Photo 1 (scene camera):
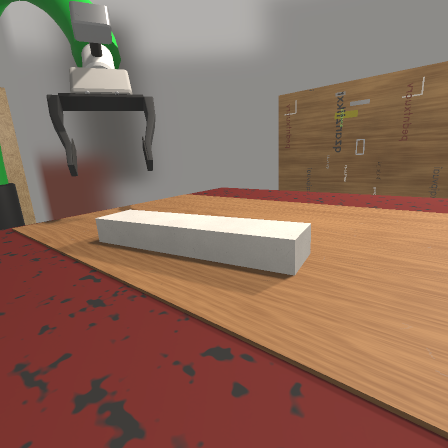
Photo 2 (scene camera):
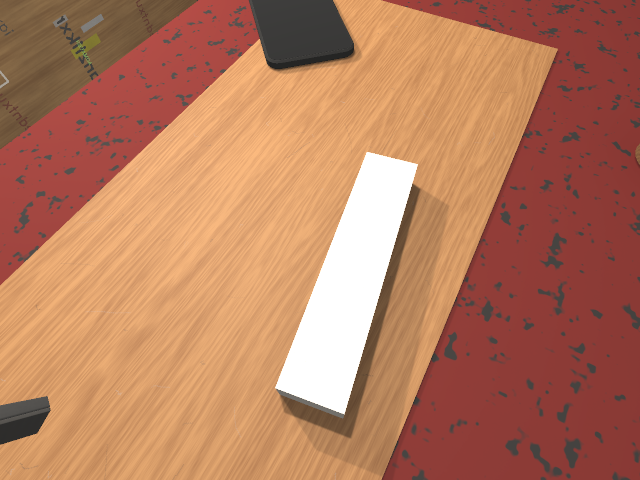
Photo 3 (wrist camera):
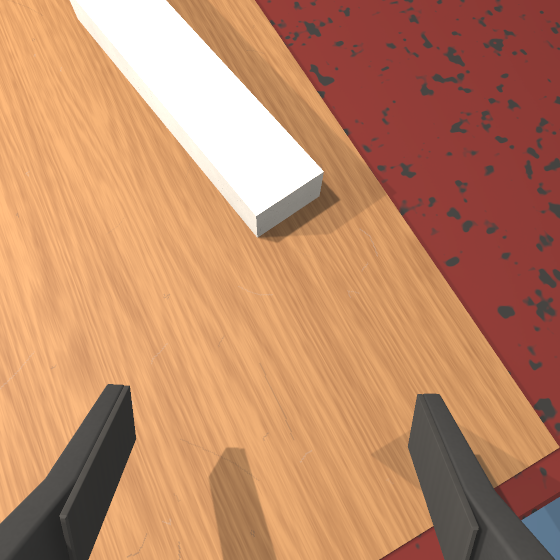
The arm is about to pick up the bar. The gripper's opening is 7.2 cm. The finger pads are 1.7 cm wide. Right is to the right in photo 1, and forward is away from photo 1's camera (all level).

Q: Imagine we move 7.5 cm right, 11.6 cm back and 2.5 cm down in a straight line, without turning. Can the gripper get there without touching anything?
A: Yes.
